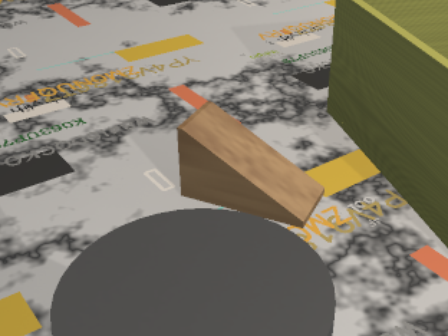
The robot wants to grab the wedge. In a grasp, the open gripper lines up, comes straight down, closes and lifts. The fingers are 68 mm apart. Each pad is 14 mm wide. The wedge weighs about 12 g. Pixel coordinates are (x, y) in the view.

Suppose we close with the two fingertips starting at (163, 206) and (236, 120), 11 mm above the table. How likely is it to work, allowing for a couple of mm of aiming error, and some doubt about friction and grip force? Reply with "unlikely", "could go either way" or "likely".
likely
